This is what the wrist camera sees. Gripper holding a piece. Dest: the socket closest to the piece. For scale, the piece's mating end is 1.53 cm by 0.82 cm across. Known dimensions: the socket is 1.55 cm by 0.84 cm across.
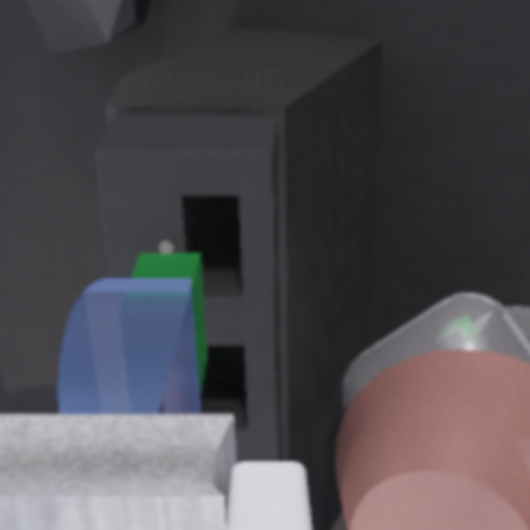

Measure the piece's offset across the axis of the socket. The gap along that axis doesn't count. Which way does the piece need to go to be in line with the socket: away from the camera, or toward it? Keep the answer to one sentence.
It needs to go toward the camera.
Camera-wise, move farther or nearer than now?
Nearer
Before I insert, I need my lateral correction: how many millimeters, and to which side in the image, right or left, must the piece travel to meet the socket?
3.4 mm, right
